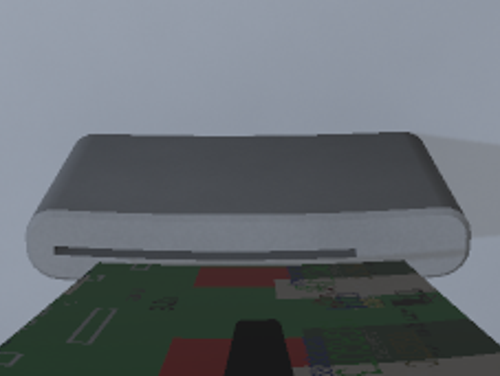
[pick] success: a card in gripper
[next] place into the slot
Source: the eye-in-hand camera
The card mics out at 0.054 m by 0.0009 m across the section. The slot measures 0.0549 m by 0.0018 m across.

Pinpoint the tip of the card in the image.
(251, 267)
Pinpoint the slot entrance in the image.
(204, 255)
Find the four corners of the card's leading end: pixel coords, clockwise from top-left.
(106, 262), (395, 260), (396, 264), (106, 267)
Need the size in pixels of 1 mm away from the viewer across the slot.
4.8
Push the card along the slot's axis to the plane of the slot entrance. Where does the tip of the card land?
(251, 258)
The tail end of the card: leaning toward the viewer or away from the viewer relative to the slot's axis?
Toward
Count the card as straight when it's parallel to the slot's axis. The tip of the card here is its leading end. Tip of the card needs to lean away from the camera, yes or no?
No
